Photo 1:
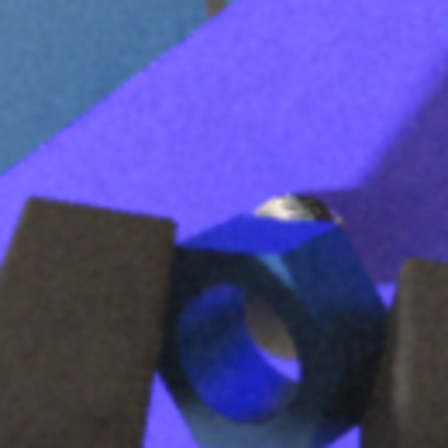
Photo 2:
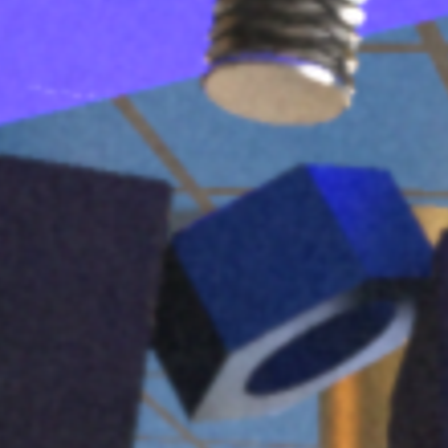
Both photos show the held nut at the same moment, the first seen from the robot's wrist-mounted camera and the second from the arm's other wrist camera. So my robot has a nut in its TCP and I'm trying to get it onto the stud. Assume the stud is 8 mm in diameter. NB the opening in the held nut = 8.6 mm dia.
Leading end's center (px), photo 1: (300, 317)
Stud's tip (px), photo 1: (296, 309)
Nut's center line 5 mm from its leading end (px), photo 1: (254, 344)
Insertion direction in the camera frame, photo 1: [0.01, -0.29, 0.96]
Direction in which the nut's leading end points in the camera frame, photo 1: [0.58, -0.24, 0.78]
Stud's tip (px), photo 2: (275, 95)
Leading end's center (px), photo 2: (258, 236)
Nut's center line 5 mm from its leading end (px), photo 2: (304, 319)
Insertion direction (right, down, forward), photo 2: [0.14, -0.90, 0.41]
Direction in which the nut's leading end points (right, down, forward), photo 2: [-0.45, -0.80, 0.40]
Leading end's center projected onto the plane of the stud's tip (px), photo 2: (275, 113)
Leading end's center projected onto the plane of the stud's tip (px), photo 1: (298, 276)
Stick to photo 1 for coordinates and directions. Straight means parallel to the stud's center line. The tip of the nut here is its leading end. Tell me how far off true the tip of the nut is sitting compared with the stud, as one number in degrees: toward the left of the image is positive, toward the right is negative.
-35°
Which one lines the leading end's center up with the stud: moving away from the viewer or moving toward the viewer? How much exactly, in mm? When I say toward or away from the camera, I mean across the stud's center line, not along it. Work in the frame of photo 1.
Away, 2.3 mm
